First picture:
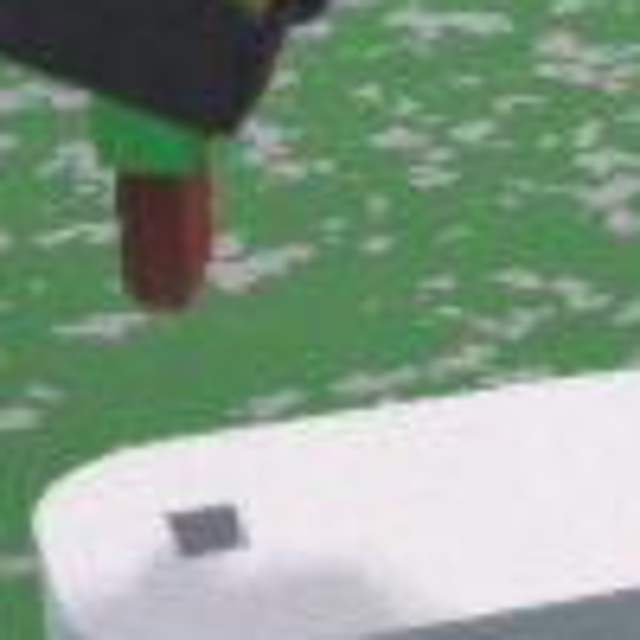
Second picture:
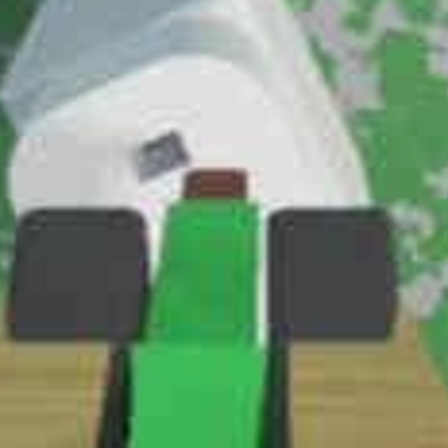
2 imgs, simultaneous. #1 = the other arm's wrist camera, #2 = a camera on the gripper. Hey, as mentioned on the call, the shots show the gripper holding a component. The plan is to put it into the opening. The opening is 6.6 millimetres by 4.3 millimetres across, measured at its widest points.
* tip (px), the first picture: [171, 298]
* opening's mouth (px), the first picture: [208, 530]
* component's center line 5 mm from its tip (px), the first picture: [166, 222]
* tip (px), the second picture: [217, 179]
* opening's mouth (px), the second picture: [158, 157]
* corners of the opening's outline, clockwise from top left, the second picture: [121, 152], [177, 128], [194, 161], [139, 186]
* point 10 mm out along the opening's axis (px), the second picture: [152, 197]
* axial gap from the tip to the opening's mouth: 0.013 m
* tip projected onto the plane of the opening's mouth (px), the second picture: [218, 130]
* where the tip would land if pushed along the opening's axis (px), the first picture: [187, 482]
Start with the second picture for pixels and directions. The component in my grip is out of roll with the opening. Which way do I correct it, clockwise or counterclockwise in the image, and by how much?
Counterclockwise, by 25°.
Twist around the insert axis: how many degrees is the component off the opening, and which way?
25°, clockwise
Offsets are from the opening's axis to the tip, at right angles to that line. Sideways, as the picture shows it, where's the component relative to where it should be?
Too far right
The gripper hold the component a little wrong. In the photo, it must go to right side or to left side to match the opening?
Left side
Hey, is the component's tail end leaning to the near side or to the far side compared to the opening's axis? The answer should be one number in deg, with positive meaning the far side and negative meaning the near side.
1
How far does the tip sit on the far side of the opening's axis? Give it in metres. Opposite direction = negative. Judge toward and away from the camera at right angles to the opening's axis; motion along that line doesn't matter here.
-0.004
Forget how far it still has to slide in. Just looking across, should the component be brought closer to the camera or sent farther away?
farther away
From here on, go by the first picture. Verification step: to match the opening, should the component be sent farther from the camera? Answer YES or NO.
NO
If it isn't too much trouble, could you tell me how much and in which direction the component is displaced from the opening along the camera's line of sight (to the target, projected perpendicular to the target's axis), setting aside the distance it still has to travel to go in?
7 mm away from the camera
